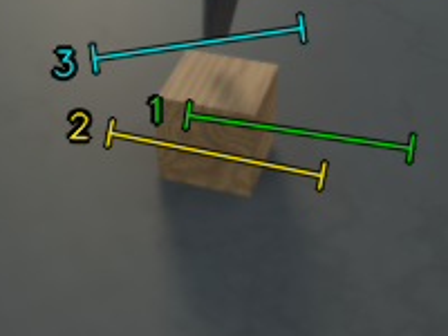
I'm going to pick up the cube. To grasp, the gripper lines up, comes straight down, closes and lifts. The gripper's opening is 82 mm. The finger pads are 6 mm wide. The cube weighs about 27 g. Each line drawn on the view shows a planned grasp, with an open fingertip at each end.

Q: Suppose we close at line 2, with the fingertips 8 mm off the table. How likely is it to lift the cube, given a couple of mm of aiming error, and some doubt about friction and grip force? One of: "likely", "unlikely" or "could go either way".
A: likely
